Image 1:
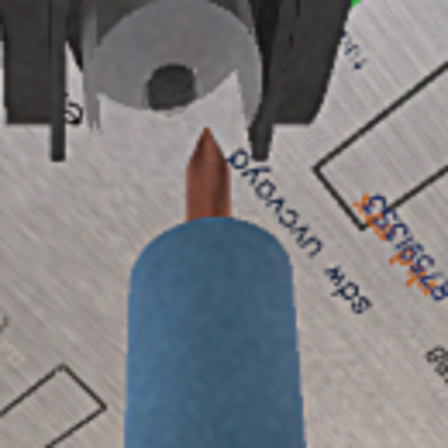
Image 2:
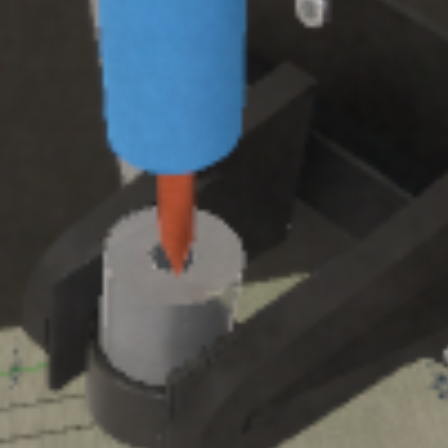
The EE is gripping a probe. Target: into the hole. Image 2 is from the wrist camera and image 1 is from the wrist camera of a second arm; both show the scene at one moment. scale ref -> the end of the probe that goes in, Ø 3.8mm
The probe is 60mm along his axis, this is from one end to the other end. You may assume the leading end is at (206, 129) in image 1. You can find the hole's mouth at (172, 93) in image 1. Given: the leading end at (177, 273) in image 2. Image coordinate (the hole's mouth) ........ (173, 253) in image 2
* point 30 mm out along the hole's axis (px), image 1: (200, 327)
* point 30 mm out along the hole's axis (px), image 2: (198, 10)
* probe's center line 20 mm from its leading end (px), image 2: (174, 121)
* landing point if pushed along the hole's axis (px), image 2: (177, 280)
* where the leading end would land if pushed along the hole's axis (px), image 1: (205, 122)
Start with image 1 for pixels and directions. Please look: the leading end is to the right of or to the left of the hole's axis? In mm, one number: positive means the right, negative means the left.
2
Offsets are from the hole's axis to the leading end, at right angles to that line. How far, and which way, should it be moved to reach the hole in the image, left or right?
2 mm left
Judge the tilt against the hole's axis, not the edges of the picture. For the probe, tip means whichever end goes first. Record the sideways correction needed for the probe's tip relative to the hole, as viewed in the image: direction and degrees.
Left, 4°
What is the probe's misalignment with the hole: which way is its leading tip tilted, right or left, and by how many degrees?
Right, 4 degrees
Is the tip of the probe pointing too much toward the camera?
Yes
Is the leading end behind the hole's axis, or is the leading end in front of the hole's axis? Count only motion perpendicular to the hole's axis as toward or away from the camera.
behind
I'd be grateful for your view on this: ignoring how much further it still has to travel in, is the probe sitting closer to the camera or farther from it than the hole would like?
farther
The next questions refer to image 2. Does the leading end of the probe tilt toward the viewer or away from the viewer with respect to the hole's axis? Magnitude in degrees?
1° away
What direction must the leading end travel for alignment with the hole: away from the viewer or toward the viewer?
away
